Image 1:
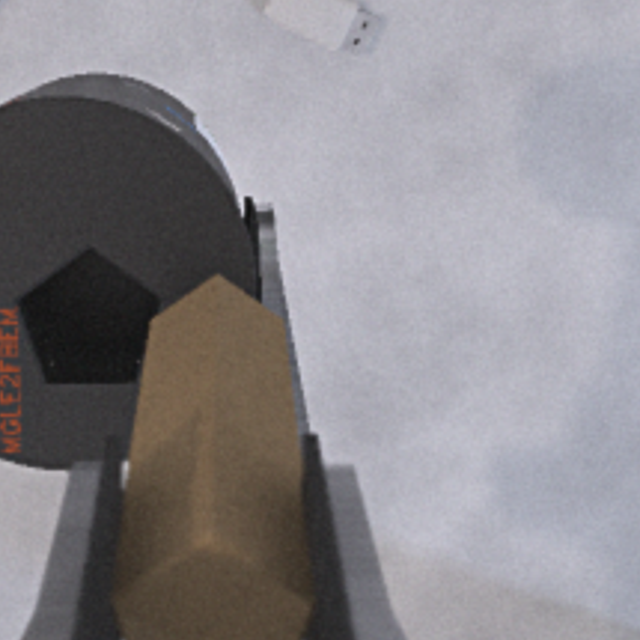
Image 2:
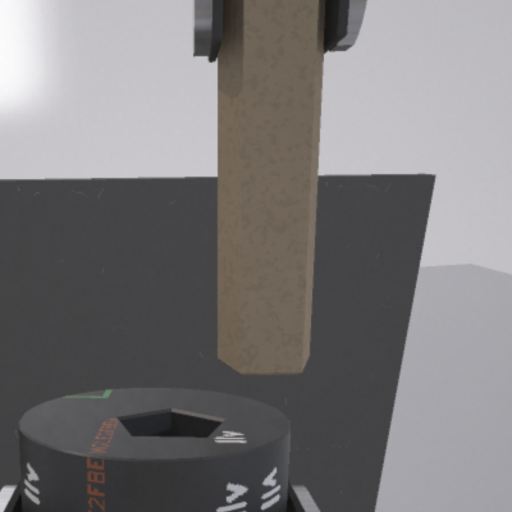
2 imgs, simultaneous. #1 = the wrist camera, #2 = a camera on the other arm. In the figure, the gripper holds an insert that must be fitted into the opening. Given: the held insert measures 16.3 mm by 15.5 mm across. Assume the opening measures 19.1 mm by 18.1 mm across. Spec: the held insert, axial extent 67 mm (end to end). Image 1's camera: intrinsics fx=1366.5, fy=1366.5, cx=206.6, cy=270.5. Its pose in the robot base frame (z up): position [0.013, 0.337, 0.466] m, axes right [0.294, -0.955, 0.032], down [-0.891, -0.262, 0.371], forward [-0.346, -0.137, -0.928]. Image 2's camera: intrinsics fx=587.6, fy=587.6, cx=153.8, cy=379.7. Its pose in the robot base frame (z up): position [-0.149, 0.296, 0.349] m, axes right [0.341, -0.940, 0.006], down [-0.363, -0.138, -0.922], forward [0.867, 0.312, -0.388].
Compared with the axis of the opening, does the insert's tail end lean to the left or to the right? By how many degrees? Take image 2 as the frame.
Left, 2°
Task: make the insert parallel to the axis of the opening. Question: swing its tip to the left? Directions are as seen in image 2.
Yes
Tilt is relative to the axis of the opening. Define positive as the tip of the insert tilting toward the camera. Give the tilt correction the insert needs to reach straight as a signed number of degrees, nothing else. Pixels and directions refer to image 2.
7
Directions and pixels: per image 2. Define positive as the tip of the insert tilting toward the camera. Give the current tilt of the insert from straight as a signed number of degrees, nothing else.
-7
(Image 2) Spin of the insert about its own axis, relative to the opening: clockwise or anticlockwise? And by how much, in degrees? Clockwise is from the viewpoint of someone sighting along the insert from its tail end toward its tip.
0°
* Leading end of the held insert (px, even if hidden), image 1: (217, 338)
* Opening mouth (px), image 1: (89, 324)
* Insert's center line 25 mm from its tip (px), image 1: (216, 418)
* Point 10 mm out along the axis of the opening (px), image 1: (84, 342)
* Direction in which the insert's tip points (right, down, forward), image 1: [0.01, -0.29, 0.96]
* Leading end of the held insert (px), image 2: (265, 363)
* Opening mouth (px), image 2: (170, 422)
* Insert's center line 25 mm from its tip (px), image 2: (268, 216)
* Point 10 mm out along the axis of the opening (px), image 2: (171, 367)
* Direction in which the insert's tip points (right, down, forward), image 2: [0.03, 0.95, 0.31]
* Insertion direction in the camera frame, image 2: [0.00, 0.98, 0.20]
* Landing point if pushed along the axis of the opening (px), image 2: (262, 423)
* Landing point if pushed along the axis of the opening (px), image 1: (215, 319)
